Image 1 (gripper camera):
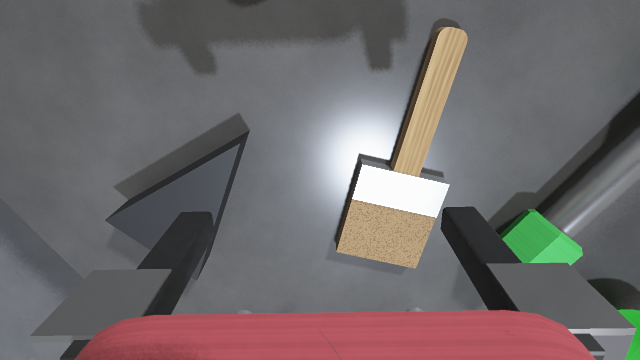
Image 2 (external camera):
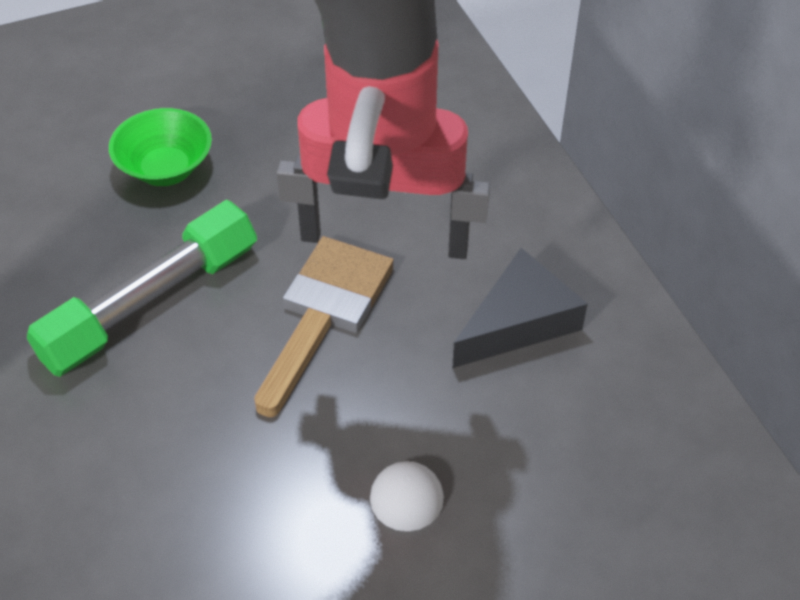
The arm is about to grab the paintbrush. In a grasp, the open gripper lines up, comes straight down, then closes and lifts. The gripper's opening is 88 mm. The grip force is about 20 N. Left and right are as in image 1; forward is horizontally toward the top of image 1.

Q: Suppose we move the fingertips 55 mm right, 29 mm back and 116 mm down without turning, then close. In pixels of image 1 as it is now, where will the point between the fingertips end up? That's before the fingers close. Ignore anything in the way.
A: (404, 180)

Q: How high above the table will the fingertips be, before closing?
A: 6 mm

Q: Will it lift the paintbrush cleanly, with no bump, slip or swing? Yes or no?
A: Yes
